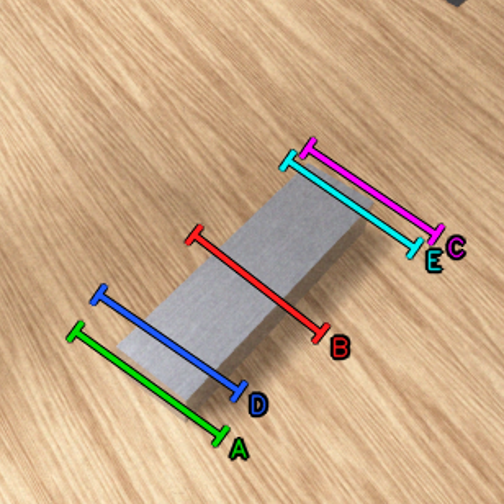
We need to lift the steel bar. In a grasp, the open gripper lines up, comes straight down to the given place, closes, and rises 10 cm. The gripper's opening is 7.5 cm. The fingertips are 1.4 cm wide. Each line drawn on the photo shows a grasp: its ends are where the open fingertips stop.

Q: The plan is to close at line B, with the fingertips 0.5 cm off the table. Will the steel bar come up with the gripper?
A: Yes.
